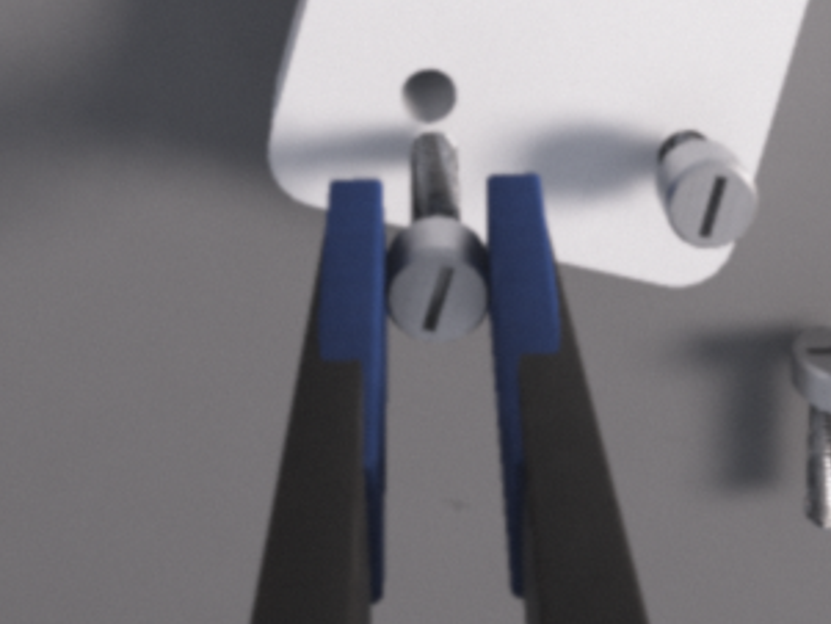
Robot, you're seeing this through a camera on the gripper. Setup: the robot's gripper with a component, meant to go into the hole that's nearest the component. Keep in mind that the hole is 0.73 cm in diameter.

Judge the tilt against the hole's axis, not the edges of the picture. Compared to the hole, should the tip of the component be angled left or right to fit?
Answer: Left.

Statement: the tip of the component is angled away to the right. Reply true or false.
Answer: true

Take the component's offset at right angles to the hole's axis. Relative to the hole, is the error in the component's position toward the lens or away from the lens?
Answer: Away from the lens

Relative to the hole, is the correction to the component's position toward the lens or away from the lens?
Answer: Toward the lens

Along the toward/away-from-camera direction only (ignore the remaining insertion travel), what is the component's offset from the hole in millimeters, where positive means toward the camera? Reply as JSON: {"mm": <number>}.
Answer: {"mm": -6.3}

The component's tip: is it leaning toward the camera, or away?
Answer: toward

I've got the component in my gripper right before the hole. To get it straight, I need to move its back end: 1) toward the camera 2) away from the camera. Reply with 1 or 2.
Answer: 1

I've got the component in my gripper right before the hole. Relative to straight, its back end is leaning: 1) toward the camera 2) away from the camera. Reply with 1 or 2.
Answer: 2
